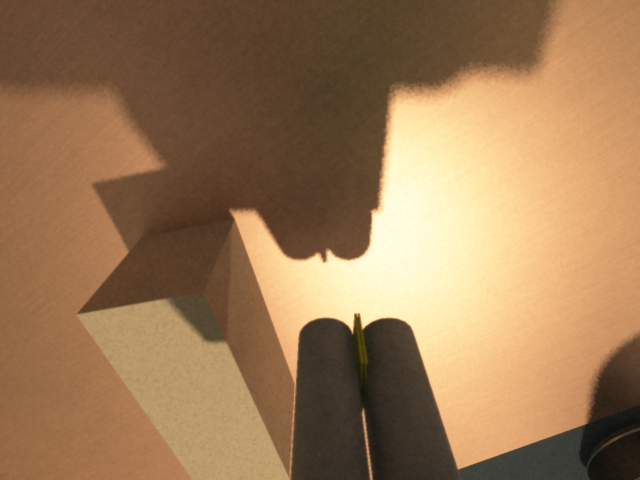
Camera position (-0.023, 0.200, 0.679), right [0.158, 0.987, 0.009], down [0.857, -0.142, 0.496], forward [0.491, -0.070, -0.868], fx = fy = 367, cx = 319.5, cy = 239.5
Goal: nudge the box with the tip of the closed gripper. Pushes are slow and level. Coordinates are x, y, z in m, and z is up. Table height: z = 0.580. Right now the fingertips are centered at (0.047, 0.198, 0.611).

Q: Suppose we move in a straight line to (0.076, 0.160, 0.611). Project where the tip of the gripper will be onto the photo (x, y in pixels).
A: (238, 430)

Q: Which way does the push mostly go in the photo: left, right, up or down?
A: left

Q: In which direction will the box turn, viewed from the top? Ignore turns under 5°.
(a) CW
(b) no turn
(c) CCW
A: a
